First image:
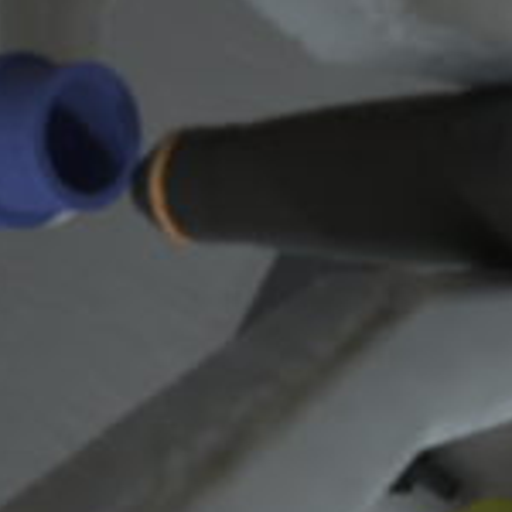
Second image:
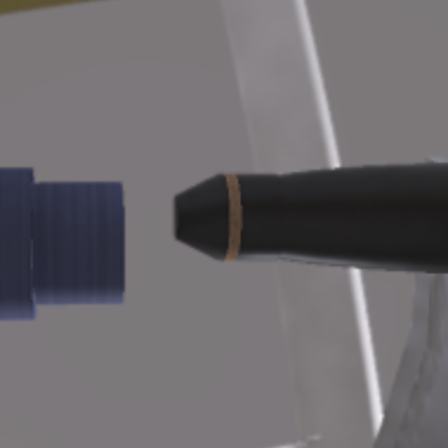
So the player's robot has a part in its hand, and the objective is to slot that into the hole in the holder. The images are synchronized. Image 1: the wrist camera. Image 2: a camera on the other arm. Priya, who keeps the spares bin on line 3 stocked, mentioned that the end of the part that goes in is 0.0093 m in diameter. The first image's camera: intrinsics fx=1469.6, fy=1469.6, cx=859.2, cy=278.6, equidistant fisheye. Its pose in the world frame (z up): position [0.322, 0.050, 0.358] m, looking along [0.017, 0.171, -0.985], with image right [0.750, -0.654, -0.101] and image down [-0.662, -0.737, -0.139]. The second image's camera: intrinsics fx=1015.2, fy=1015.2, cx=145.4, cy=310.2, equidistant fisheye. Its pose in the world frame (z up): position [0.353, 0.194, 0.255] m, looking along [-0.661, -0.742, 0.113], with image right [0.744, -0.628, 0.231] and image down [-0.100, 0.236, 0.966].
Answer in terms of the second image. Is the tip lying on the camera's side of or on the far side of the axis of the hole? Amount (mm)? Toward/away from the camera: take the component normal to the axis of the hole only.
far side, 4 mm
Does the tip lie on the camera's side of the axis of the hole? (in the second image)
no
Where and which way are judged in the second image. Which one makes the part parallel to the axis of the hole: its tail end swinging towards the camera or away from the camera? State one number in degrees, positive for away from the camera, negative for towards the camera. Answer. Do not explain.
0
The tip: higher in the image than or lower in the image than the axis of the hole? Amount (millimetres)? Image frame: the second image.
higher, 3 mm
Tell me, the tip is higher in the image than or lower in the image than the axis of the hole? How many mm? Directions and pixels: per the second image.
higher, 3 mm
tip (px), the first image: [149, 186]
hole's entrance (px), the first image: [89, 135]
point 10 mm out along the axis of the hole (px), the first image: [169, 130]
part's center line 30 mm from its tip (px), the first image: [443, 179]
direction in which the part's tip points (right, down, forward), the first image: [-0.94, -0.02, 0.33]
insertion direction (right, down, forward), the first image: [-0.94, -0.02, 0.33]
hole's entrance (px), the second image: [121, 242]
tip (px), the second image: [175, 217]
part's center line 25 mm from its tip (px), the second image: [402, 217]
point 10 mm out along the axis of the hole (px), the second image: [220, 241]
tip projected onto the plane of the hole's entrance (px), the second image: [119, 217]
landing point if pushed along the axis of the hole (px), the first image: [103, 187]
